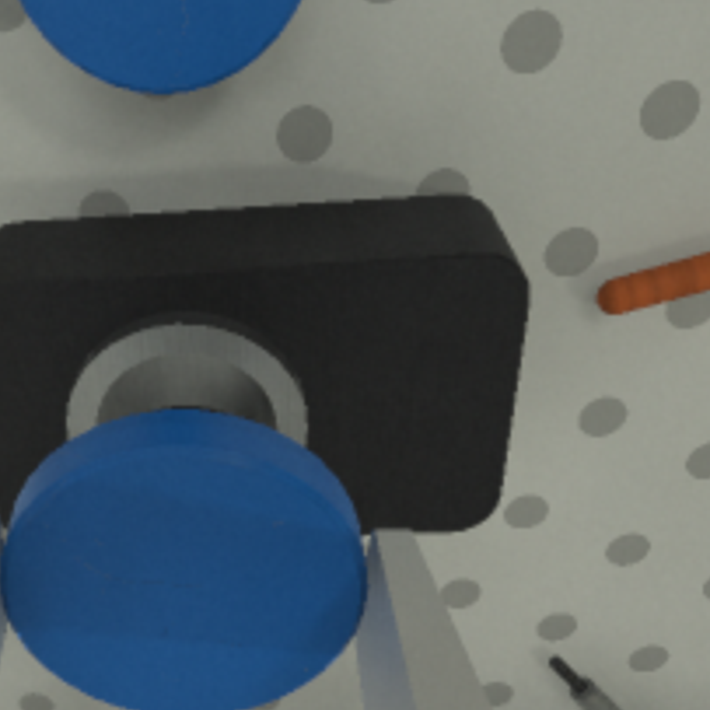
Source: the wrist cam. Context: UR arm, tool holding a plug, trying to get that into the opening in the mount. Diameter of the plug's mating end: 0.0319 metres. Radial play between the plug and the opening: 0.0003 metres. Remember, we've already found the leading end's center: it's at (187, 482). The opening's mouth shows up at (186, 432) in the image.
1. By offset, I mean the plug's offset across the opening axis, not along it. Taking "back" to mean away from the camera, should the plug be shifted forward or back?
back
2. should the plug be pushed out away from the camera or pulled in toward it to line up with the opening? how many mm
pushed out away from the camera, 15.7 mm
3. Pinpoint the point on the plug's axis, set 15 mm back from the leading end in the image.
(184, 552)
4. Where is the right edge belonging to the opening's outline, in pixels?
(276, 439)
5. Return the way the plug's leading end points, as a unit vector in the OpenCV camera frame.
[0.02, -0.63, 0.78]
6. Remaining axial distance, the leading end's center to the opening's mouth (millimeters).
35.9 mm
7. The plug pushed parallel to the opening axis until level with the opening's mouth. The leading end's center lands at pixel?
(196, 355)
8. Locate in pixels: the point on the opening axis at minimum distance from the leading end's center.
(176, 565)
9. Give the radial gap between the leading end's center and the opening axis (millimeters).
15.7
